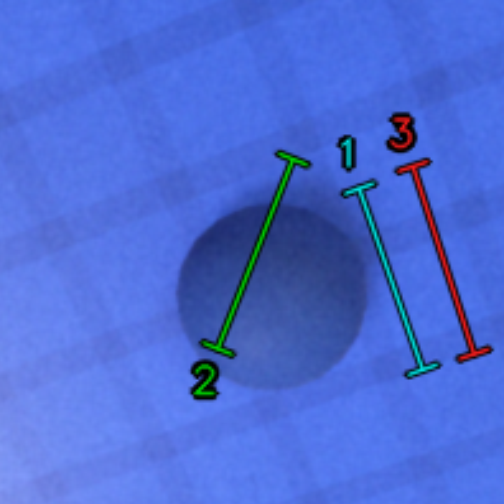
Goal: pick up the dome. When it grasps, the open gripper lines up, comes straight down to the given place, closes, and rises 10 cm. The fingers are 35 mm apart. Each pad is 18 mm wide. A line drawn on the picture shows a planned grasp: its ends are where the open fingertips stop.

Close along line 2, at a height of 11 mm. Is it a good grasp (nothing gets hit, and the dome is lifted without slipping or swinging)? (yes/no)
no
